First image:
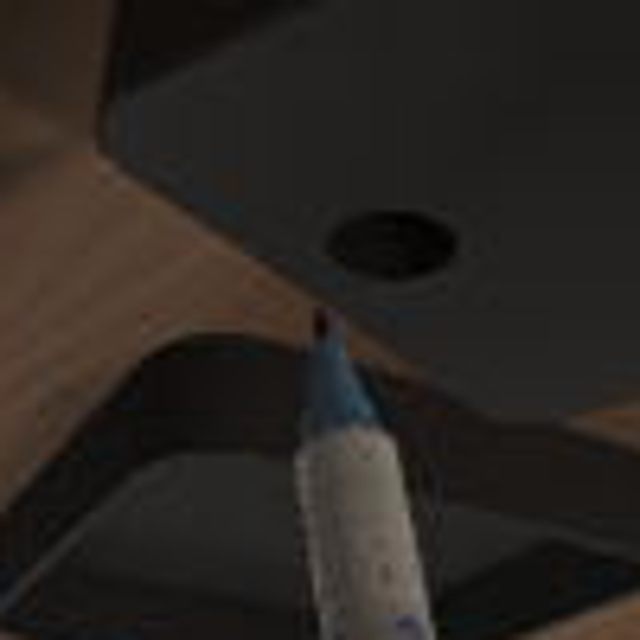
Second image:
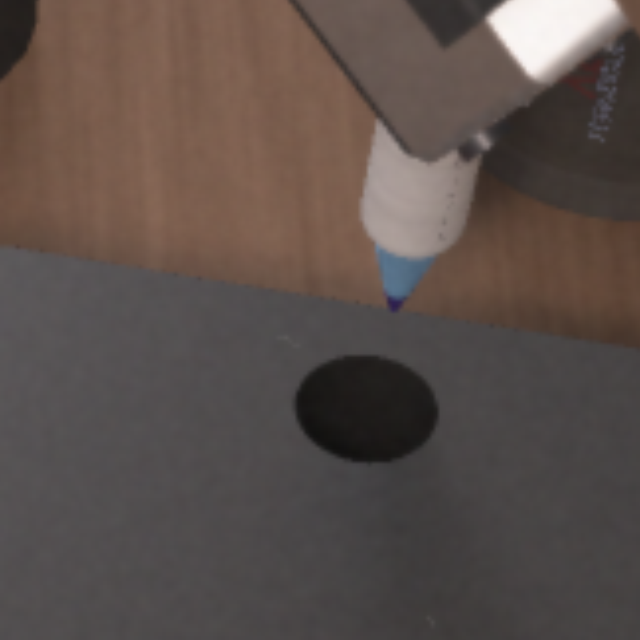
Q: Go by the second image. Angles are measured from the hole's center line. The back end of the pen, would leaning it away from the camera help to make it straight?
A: Yes
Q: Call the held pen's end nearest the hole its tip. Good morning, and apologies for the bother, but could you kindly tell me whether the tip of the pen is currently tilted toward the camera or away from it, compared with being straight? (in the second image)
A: Away
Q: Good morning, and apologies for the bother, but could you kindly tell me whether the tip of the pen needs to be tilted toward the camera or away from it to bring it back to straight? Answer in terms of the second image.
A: Toward
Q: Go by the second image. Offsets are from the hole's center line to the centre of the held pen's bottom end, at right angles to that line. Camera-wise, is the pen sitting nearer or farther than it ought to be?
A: farther
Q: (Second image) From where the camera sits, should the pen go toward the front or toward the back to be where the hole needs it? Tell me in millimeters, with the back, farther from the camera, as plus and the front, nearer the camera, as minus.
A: -8.4 mm
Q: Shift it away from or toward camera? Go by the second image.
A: Toward
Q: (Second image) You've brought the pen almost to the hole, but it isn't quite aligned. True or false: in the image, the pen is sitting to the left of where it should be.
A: False
